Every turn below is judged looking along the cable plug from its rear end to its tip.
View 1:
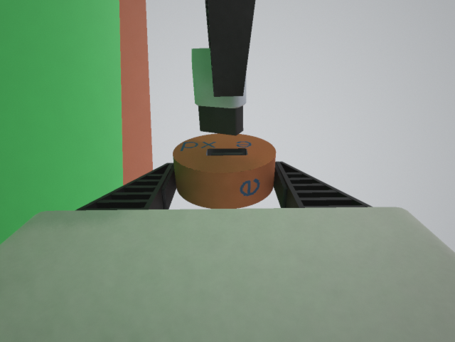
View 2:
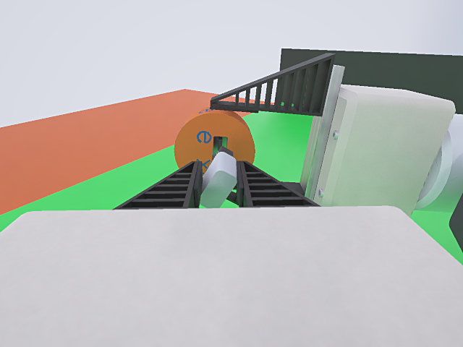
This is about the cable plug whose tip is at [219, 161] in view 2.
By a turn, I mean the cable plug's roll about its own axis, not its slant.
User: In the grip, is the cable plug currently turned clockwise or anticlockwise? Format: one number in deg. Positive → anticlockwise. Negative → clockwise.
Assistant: -31
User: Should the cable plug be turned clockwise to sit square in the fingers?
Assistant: No
